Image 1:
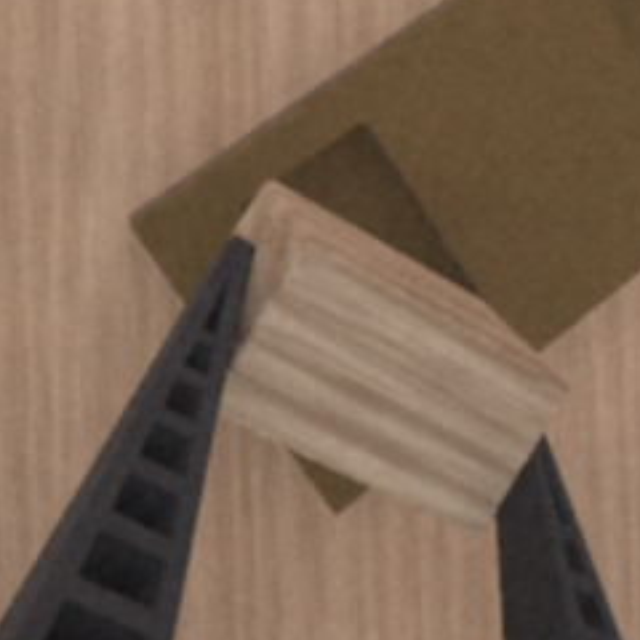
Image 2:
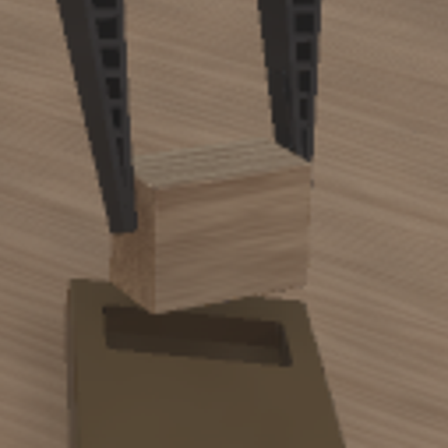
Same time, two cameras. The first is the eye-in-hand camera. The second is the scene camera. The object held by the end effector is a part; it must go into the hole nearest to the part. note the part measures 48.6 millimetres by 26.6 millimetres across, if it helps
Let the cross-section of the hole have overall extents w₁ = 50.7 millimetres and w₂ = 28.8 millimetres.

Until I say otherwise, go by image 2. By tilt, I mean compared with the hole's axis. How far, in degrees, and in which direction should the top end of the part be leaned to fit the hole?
6.3° to the right
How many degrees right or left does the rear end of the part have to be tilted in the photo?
6.3° right.
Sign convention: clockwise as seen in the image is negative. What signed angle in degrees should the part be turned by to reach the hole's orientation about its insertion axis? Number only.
-24.4
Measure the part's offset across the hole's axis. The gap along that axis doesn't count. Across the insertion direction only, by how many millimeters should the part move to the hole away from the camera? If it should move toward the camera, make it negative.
-9.3 mm
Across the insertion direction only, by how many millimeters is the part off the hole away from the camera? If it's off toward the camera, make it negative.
+9.3 mm
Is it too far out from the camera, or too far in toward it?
Too far out from the camera, 9.3 mm.
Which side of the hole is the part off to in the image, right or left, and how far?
Right, 1.1 mm
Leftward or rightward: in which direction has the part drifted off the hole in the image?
Rightward
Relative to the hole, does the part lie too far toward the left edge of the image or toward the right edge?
It lies too far toward the right edge.
